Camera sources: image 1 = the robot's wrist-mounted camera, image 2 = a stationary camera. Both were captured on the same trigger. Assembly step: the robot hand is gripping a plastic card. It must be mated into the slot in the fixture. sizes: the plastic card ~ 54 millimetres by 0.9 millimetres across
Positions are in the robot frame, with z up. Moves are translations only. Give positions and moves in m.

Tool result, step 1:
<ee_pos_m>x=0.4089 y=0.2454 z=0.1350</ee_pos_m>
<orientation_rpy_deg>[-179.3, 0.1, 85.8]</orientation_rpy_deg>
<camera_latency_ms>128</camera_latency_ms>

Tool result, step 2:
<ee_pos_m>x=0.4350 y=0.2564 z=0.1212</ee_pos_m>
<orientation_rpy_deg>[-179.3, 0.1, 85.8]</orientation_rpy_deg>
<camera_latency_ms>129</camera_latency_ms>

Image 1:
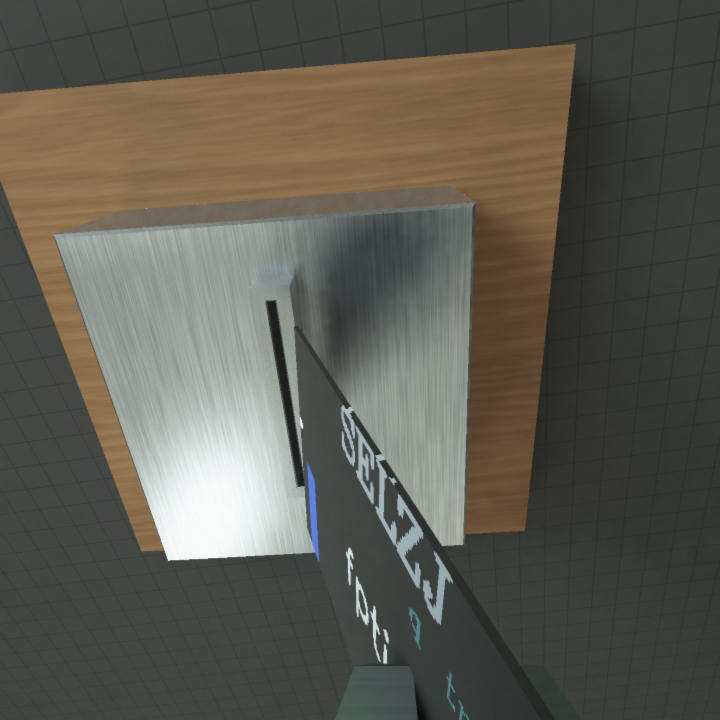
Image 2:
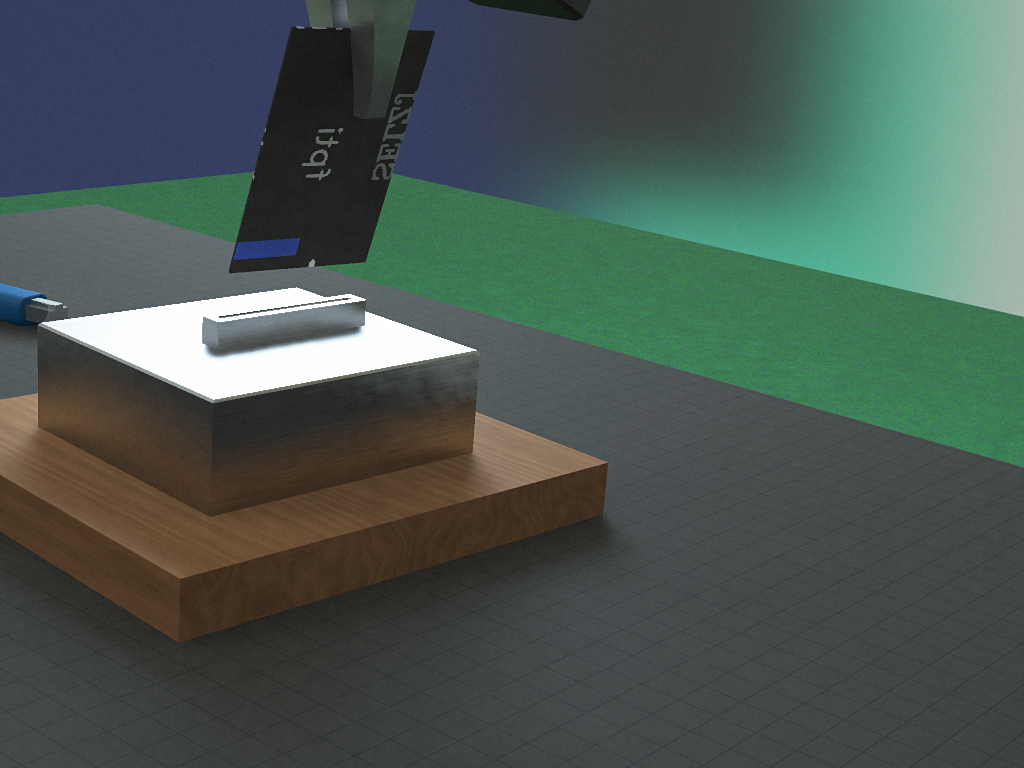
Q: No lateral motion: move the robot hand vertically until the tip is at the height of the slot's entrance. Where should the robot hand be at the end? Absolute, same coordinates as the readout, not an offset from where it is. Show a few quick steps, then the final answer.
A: Now at x=0.4350 y=0.2564 z=0.1212
Move by x=0.0000 y=0.0000 z=-0.0150
x: 0.4350 + 0.0000 = 0.4350
y: 0.2564 + 0.0000 = 0.2564
z: 0.1212 - 0.0150 = 0.1062
Answer: x=0.4350 y=0.2564 z=0.1062
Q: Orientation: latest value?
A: [-179.3, 0.1, 85.8]
